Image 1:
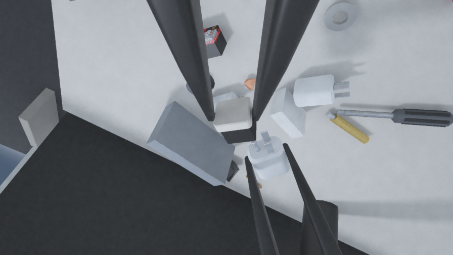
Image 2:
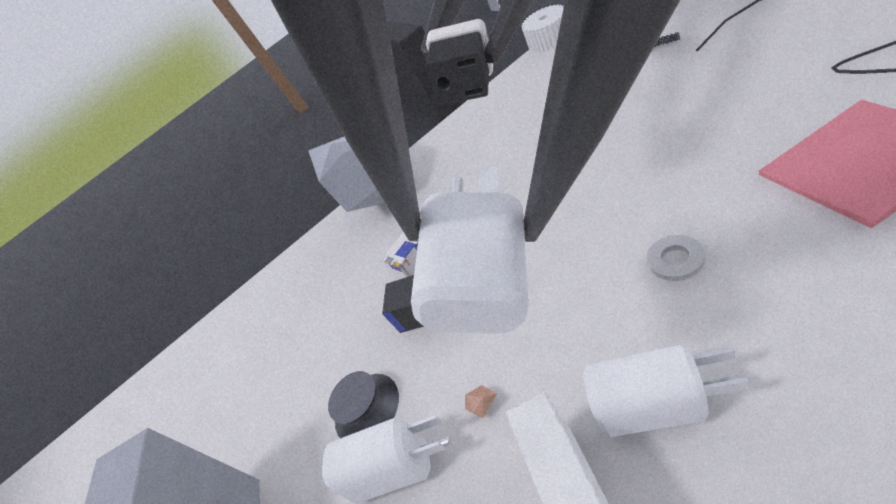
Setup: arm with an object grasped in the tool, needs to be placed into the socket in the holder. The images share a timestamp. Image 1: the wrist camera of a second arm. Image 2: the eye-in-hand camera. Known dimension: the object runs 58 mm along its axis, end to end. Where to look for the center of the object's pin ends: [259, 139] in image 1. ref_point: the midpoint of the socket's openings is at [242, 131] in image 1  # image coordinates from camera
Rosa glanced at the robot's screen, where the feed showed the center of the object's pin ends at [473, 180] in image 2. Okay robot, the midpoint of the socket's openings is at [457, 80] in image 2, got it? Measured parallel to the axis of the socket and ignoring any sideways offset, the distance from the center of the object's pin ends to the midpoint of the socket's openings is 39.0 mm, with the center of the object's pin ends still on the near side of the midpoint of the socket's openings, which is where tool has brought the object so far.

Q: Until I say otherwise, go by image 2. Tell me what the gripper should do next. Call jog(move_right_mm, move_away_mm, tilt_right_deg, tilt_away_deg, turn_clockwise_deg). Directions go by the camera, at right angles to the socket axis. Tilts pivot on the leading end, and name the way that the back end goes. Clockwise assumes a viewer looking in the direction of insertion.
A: jog(-9.3, -15.4, -1, 0, -14)
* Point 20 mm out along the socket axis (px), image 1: [249, 145]
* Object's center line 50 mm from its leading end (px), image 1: [271, 164]
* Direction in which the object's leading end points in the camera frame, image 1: [-0.35, -0.56, -0.75]
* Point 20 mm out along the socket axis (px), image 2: [453, 111]
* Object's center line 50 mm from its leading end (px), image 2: [469, 295]
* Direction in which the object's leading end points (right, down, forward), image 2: [0.06, -0.78, 0.63]
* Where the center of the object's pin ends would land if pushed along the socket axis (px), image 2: [477, 116]
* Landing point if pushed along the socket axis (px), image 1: [248, 111]
